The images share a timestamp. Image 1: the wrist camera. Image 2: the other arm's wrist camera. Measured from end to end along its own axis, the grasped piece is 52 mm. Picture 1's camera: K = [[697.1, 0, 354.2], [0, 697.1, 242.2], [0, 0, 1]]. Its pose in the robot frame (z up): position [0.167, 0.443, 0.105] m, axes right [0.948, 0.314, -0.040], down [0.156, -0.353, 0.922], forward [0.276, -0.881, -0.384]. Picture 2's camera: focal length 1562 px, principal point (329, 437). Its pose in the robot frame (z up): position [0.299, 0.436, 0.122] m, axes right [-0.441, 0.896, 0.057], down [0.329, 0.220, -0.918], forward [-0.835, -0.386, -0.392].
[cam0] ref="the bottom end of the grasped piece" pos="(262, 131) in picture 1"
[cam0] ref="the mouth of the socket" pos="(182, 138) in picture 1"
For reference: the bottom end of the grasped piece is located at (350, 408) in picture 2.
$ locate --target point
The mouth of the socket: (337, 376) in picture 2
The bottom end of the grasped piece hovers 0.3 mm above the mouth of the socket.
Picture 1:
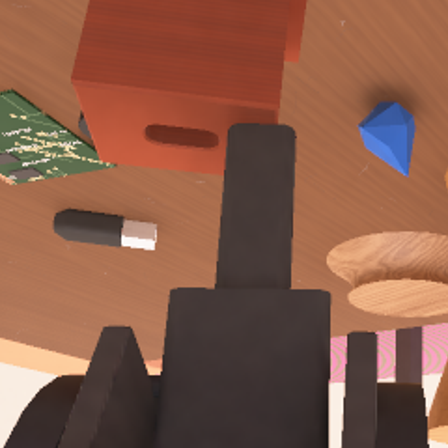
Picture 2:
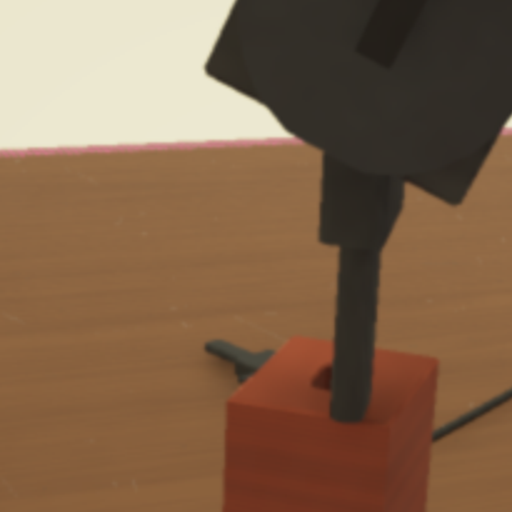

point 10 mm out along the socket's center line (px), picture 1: (168, 223)
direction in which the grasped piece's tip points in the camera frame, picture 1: [0.00, -0.92, 0.39]
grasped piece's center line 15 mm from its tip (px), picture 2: (360, 255)
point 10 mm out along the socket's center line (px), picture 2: (343, 278)
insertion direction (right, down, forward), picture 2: [-0.06, 0.92, 0.39]
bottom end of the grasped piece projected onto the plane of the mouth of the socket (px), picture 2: (350, 411)
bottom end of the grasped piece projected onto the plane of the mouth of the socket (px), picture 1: (262, 129)
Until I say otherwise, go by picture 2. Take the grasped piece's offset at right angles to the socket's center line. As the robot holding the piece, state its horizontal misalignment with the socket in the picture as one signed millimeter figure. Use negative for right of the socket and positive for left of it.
-1.4 mm
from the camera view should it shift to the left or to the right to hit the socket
to the left
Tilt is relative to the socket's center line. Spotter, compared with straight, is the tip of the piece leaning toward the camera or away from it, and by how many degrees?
Away from the camera, 2°
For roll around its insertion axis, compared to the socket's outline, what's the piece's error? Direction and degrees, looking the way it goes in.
Counterclockwise 7°
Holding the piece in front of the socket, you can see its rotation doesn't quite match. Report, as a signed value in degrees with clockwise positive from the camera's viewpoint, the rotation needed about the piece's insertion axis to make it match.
+7 degrees
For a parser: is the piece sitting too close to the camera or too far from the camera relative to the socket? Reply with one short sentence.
It is too close to the camera.
